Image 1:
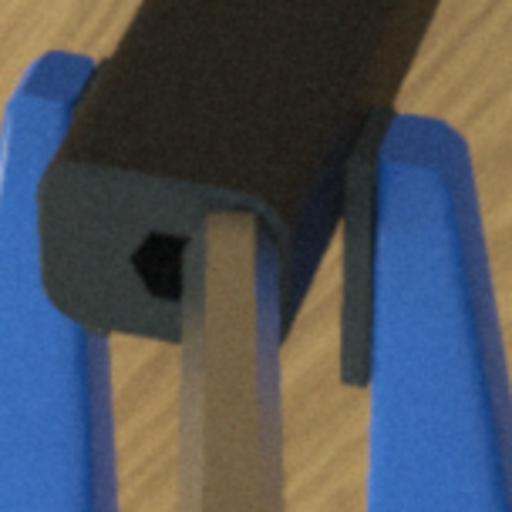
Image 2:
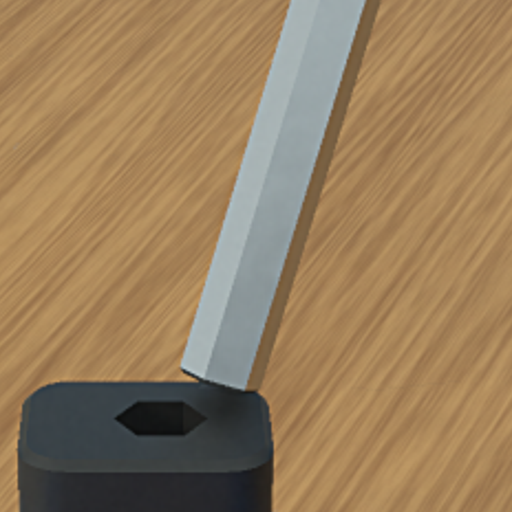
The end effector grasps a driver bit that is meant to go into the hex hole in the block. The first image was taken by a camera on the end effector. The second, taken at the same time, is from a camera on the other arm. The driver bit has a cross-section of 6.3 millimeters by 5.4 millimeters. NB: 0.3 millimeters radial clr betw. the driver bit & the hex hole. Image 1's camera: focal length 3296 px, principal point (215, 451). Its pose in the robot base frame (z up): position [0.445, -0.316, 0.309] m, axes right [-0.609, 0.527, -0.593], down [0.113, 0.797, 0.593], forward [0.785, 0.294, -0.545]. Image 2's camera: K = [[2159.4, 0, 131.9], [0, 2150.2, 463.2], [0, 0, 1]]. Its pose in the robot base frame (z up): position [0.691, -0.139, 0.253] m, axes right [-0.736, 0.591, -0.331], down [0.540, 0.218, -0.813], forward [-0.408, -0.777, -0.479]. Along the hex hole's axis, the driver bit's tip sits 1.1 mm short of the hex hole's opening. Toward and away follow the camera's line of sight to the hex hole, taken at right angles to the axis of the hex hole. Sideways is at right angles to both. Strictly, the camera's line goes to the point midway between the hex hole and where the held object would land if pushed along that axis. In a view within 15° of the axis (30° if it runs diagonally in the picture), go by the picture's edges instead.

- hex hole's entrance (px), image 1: (175, 268)
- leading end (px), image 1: (230, 247)
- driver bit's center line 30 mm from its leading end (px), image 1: (230, 448)
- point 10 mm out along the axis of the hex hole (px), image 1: (129, 358)
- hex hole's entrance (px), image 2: (160, 418)
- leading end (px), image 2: (218, 383)
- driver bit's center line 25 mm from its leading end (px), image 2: (319, 55)
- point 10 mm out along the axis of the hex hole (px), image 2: (161, 291)
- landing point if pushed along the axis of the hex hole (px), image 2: (218, 397)
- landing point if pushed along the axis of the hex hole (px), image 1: (235, 237)

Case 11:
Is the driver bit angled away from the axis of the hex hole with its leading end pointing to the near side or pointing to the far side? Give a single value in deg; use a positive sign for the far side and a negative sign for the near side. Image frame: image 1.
20

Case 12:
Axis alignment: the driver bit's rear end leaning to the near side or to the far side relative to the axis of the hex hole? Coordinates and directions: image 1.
near side

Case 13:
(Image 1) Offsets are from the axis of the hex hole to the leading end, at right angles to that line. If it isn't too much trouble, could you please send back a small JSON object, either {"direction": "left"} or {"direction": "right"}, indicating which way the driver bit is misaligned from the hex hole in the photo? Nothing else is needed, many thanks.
{"direction": "right"}

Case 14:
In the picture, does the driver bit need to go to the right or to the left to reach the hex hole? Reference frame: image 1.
It needs to go to the left.

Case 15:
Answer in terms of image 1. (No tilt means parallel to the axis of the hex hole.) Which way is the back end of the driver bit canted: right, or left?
It's canted right.

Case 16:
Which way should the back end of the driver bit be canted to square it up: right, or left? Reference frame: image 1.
It should be canted left.

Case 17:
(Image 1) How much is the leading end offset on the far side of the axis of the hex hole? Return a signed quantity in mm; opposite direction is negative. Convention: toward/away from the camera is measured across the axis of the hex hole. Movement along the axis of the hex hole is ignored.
-5

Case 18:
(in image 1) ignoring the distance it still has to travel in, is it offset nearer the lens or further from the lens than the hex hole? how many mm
nearer the lens, 5 mm

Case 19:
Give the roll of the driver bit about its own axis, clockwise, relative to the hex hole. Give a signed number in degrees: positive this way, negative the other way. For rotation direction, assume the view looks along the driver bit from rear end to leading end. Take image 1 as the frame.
-2
